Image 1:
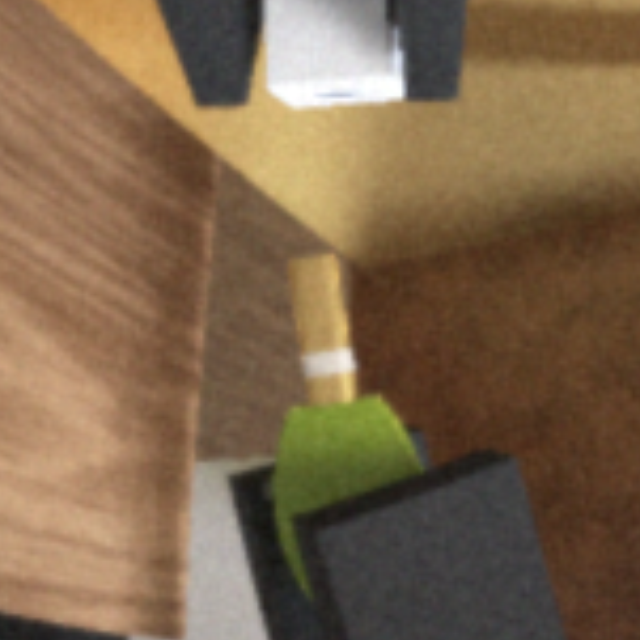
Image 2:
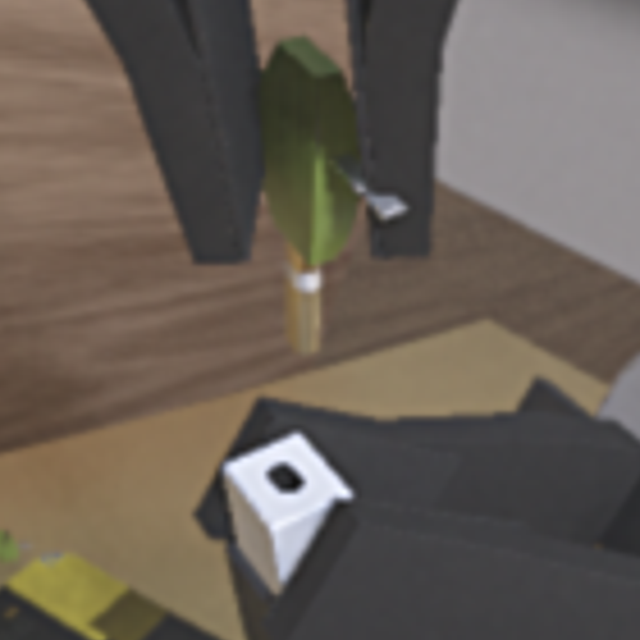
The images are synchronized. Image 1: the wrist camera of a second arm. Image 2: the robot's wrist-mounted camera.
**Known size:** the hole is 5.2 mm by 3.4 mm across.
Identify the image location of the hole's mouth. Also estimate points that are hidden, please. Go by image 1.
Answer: (337, 94)
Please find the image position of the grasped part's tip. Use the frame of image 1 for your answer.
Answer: (311, 257)
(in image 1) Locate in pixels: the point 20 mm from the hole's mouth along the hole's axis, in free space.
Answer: (350, 295)
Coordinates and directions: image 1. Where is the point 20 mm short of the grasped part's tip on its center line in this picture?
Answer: (346, 467)
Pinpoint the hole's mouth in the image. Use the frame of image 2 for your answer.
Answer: (285, 478)
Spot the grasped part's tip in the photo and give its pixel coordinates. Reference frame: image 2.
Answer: (301, 341)
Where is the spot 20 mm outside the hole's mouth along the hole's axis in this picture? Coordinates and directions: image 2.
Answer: (267, 342)
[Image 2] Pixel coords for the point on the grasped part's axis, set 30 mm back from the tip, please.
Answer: (308, 98)
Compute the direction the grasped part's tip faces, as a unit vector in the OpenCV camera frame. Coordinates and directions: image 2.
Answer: [-0.11, 0.87, 0.49]
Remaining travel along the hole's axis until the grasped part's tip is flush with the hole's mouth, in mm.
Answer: 16.2 mm
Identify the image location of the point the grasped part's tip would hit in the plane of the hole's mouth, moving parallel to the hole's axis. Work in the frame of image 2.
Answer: (313, 447)
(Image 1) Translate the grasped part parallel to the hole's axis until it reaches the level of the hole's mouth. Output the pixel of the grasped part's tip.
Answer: (301, 88)
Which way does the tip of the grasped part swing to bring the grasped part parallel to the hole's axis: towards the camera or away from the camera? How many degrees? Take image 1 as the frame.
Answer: Towards, 4°
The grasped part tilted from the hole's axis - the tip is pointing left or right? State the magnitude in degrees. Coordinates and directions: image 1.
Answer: Left, 5°
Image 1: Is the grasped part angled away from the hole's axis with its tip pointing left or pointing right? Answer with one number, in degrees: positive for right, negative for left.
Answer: -5
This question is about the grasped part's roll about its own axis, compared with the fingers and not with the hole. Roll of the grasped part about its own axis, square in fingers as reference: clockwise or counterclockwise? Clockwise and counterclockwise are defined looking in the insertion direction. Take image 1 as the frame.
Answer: Counterclockwise
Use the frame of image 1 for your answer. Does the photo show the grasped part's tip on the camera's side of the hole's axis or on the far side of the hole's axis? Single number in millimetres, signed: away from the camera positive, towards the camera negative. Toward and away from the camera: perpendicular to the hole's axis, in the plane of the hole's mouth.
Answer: -4.6
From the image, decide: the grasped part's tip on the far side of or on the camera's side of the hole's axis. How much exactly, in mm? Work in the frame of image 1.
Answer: Camera's side, 4.6 mm
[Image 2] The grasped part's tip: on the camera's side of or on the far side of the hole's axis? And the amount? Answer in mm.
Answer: Far side, 4.5 mm
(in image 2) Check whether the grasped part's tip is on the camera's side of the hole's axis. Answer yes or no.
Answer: No
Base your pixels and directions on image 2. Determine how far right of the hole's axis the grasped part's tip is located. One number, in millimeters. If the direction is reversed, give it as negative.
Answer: 3.6
